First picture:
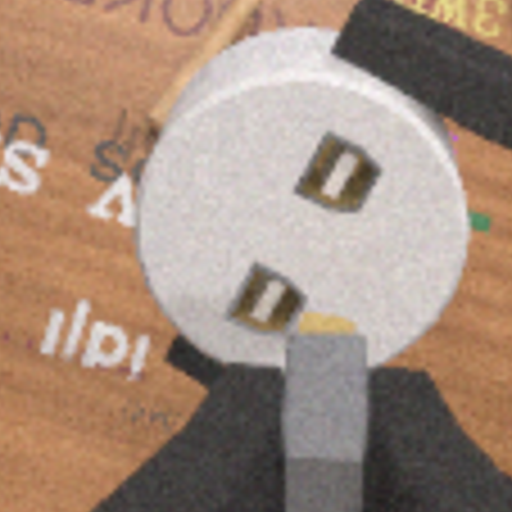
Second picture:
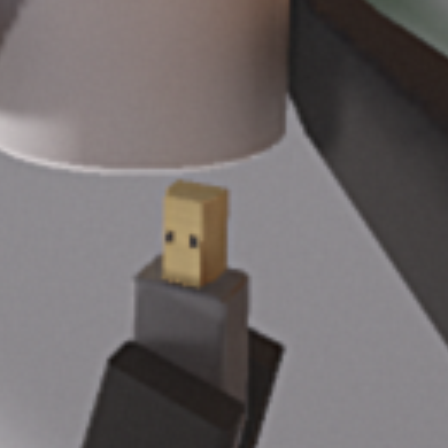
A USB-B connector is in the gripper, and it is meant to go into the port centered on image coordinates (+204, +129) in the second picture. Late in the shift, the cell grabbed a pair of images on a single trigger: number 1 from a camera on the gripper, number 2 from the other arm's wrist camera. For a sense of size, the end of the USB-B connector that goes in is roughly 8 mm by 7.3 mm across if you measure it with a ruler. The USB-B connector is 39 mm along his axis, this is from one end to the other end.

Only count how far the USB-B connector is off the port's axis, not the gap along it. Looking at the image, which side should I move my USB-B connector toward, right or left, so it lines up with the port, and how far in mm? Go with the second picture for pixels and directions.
Right, 1.4 mm
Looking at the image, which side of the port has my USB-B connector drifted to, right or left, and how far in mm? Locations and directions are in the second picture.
Left, 1.4 mm
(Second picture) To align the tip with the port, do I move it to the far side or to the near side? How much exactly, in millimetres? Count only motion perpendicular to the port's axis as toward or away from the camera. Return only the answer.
far side, 8.6 mm
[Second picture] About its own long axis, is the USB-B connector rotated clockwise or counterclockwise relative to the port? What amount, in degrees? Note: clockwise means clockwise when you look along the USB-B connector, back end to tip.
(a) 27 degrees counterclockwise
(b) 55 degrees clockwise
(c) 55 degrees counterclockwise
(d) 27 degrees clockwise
a
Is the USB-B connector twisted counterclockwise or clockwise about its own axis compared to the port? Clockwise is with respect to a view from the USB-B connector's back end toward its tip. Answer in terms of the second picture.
counterclockwise
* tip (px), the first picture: [327, 339]
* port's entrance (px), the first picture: [267, 304]
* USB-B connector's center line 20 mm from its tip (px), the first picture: [325, 414]
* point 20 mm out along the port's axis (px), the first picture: [258, 373]
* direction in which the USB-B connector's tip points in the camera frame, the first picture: [0.02, -0.42, 0.91]
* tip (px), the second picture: [193, 190]
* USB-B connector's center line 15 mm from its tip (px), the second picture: [190, 294]
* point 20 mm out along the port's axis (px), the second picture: [201, 259]
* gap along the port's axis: 6.5 mm
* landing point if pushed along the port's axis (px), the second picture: [194, 145]
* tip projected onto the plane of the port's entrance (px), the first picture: [327, 318]
